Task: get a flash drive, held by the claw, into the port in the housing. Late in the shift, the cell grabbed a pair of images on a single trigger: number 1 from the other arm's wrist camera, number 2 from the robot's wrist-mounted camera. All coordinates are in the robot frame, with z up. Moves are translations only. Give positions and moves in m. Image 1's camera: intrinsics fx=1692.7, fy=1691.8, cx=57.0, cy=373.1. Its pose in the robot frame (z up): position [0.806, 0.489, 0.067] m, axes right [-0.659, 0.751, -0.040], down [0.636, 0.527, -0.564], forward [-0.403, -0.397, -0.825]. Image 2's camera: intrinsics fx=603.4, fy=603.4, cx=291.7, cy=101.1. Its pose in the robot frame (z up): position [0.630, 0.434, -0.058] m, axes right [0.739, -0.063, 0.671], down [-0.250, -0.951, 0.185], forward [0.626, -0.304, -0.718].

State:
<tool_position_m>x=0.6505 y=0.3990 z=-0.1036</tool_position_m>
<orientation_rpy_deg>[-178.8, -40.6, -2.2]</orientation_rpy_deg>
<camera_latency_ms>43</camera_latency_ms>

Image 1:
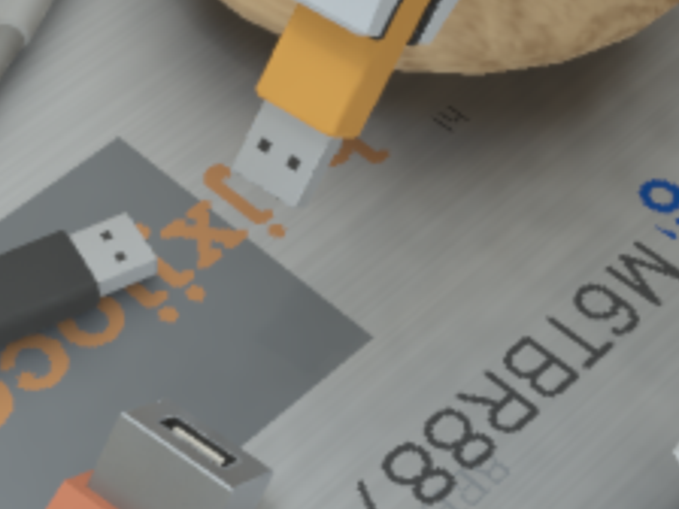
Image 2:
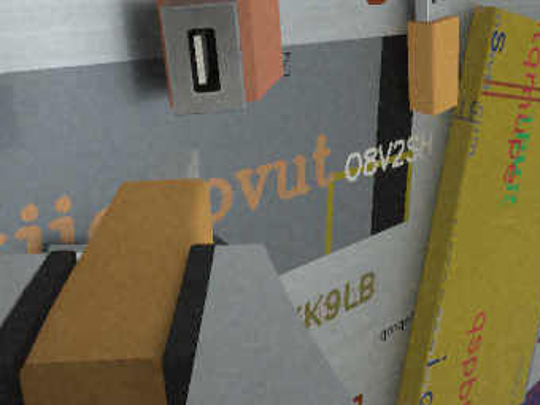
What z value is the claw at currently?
-0.1036
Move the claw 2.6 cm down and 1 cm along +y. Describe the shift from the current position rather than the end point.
x=0.0000 y=0.0100 z=-0.0260
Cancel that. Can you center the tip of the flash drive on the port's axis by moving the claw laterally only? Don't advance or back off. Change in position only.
x=0.0009 y=0.0082 z=0.0007
